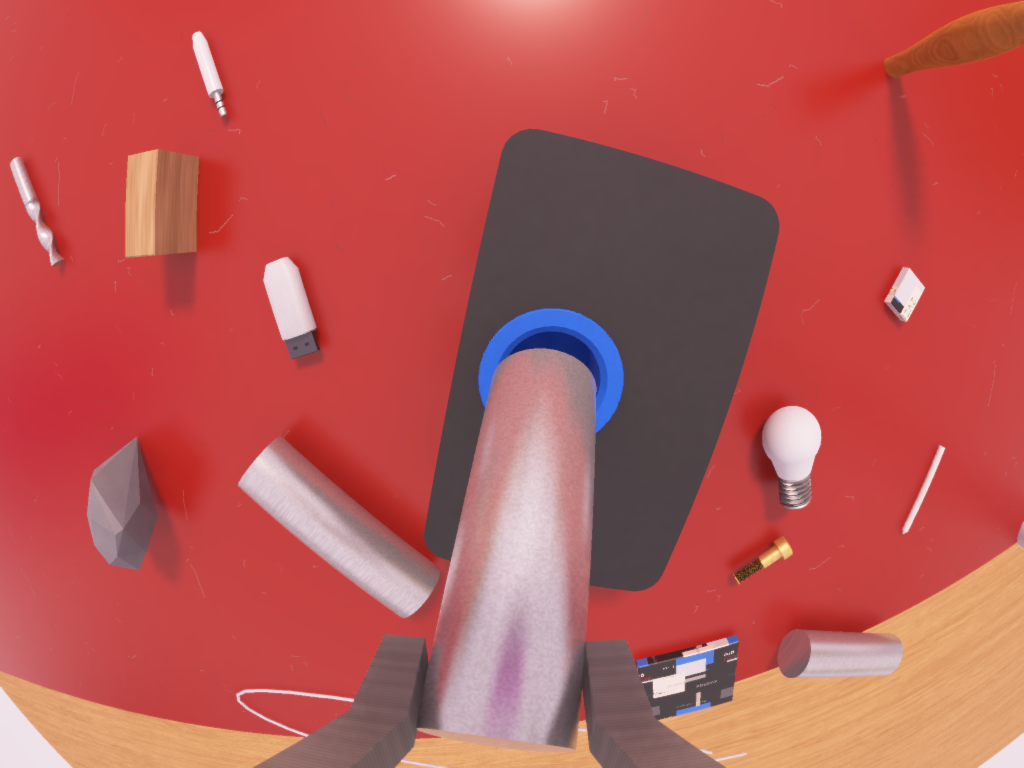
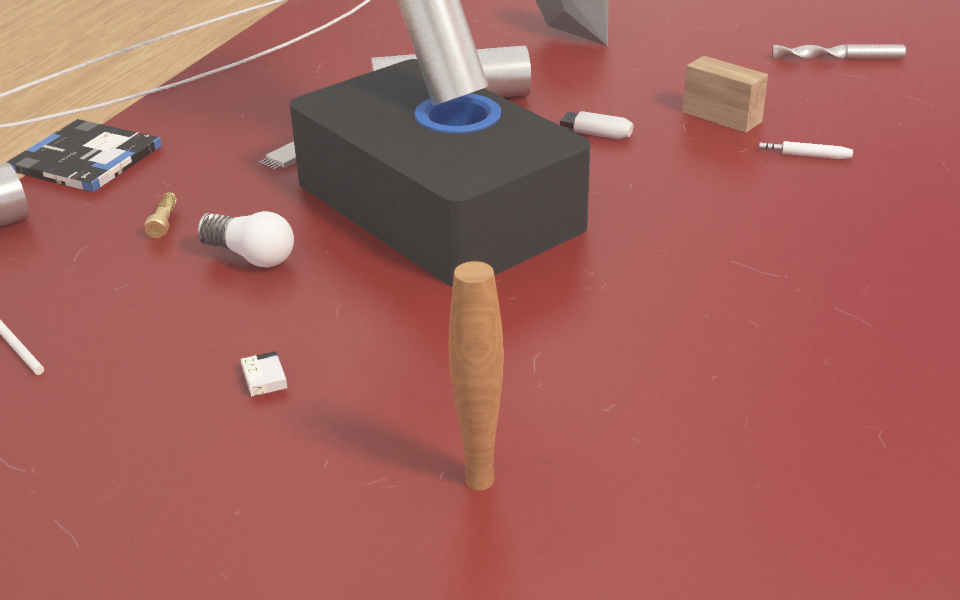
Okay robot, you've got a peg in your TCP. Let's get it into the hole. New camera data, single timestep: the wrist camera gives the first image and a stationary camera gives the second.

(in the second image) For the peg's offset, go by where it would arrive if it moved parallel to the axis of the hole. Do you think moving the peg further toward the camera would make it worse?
No
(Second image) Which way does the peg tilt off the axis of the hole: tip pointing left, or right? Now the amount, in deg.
right, 17.1°
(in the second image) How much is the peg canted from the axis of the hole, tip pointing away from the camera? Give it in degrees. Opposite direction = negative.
-24.0
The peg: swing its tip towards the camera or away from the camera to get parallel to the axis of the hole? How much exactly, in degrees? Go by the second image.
away, 24.0°
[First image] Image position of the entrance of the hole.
[551, 382]
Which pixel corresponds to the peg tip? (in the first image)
[543, 388]
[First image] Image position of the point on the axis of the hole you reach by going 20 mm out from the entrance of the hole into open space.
[555, 401]
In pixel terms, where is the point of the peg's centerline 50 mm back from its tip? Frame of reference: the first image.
[524, 536]
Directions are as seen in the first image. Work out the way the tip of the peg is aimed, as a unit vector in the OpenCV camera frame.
[0.13, -0.70, 0.71]
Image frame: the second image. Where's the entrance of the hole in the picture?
[457, 111]
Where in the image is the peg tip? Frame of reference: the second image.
[460, 95]
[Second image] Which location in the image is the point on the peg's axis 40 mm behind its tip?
[436, 23]
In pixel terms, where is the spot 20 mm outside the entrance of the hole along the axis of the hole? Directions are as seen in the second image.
[456, 76]
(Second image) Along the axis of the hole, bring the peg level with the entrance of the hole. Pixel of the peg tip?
[461, 109]
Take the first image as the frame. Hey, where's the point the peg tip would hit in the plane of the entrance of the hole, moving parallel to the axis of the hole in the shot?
[542, 381]
